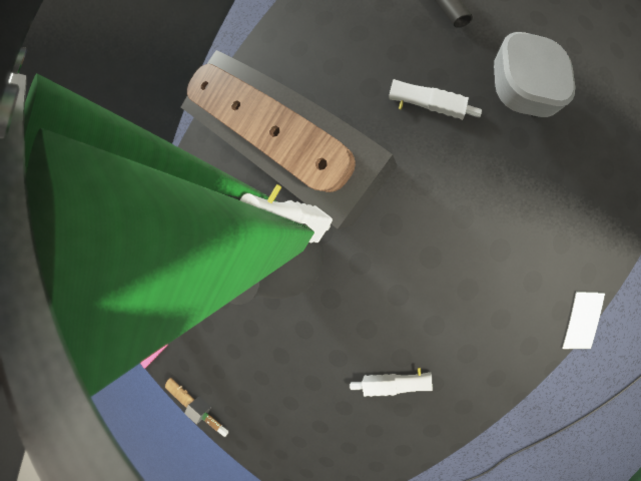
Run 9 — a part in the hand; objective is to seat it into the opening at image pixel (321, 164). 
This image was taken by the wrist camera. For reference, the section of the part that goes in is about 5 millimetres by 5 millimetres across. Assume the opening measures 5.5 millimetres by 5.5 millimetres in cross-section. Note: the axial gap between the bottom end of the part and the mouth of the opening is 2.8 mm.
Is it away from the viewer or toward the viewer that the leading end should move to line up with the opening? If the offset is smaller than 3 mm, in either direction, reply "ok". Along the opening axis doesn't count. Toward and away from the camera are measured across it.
Away

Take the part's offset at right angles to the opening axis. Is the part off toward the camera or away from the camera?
toward the camera

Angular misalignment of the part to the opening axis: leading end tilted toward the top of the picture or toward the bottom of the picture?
Down

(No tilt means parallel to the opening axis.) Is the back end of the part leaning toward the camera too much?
No

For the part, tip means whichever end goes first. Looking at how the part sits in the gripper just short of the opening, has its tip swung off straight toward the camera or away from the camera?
Its tip has swung 8° toward the camera.

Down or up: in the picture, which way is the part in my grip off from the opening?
down

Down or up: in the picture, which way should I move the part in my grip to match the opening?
up
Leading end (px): (325, 225)
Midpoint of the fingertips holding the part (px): (289, 224)
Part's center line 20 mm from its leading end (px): (303, 222)
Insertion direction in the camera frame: [0.31, -0.10, 0.94]
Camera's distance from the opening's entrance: 13.9 cm
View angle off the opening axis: 20°
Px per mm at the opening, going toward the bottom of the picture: 2.1
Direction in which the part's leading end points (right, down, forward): [0.43, 0.00, 0.90]
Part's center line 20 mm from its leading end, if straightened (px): (309, 228)
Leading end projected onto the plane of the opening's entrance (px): (326, 225)
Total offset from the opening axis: 0.0283 m
